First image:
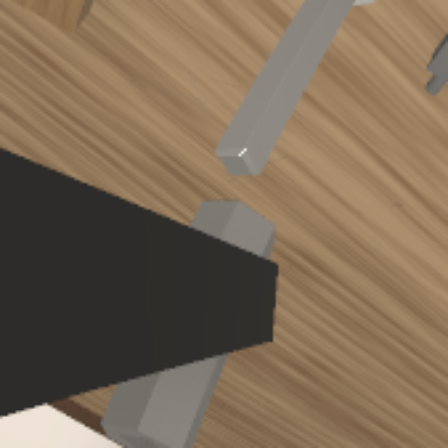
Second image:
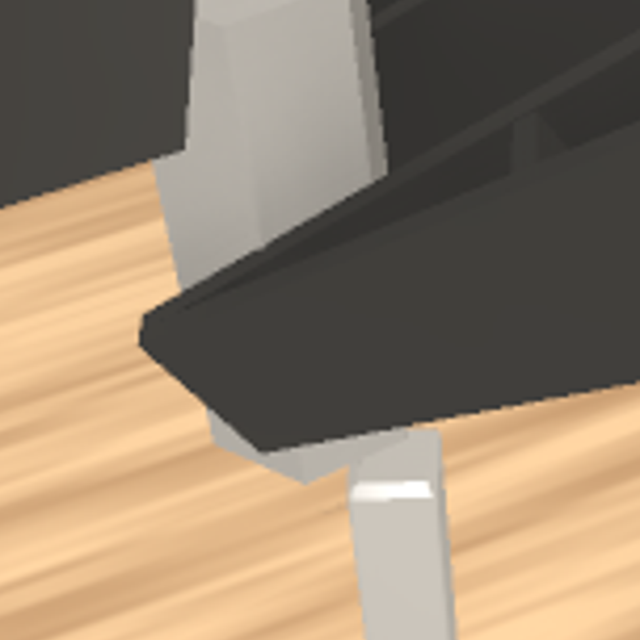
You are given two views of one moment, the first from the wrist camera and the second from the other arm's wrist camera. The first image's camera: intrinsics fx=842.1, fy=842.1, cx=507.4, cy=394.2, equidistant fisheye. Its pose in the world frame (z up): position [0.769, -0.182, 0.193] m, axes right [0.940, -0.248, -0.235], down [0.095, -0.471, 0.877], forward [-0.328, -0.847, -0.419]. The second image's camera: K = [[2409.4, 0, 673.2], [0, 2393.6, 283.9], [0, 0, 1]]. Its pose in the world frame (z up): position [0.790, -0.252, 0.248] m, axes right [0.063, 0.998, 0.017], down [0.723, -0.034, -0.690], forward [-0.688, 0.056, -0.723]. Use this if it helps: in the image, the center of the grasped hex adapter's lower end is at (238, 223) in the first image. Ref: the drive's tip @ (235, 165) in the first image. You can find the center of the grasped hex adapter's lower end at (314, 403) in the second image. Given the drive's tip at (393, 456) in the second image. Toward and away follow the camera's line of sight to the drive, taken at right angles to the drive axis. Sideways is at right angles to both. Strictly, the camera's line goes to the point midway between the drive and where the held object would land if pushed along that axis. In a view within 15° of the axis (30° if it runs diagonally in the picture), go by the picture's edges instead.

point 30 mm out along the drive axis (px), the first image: (158, 319)
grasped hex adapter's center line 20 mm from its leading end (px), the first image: (190, 329)
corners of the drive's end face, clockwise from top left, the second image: (358, 428), (432, 427), (429, 484), (353, 485)
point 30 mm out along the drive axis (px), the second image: (360, 145)
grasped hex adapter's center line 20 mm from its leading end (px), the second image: (278, 190)
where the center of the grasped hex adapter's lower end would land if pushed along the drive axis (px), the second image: (325, 483)
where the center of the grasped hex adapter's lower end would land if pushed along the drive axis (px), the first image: (258, 183)

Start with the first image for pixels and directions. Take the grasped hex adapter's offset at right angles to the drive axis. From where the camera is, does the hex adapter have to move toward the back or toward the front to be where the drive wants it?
front

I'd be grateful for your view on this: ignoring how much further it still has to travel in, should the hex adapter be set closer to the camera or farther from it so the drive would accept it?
closer

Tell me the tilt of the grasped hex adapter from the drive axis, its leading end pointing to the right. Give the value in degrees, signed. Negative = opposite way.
-1

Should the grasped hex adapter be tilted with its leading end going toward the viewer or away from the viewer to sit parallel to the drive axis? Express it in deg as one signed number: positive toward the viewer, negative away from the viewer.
-1
